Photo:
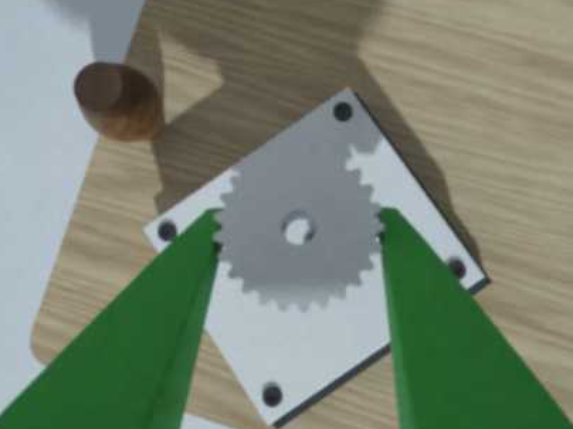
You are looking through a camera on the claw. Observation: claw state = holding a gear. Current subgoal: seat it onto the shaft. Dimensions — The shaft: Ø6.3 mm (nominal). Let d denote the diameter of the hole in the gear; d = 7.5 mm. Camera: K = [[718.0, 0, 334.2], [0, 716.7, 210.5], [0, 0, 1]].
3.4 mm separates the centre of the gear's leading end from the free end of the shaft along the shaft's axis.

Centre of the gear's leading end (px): (301, 234)
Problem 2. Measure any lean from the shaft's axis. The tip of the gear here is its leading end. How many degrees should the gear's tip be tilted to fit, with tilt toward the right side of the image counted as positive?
6°
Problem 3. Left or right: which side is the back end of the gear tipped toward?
Right
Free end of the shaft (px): (315, 239)
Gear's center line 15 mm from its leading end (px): (298, 227)
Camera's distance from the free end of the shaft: 17.5 cm
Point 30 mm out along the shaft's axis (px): (297, 225)
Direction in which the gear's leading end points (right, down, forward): [0.00, 0.14, 0.99]
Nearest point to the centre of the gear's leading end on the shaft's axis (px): (313, 238)
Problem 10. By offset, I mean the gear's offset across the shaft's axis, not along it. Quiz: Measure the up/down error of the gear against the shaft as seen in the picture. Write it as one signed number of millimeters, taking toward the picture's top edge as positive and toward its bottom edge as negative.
+0.9 mm
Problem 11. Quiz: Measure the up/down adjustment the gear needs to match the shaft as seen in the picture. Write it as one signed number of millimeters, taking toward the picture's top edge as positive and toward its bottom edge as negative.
-0.9 mm
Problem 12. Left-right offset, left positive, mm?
2.8 mm
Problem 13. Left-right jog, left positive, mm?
-2.8 mm
